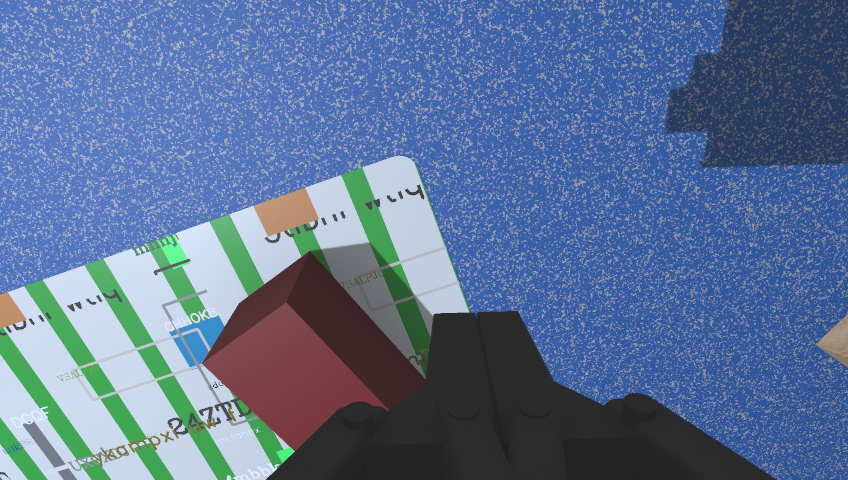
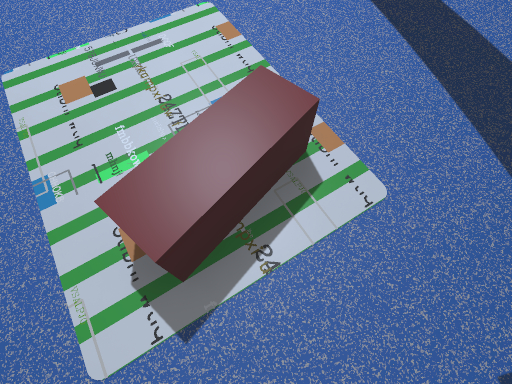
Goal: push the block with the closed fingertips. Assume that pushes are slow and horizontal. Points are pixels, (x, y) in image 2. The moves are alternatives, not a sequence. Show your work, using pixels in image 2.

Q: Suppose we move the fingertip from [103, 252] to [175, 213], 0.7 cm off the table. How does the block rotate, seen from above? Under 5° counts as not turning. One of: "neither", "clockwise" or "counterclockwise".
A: Center of mass: [223, 170]
The line of the push goes through the center of mass.
That leaves almost no lever to turn it.
Answer: neither

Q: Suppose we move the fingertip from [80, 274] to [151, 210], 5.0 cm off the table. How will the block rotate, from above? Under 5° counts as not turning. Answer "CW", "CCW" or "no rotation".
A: Center of mass: [223, 170]
The line of the push goes through the center of mass.
That leaves almost no lever to turn it.
Answer: no rotation
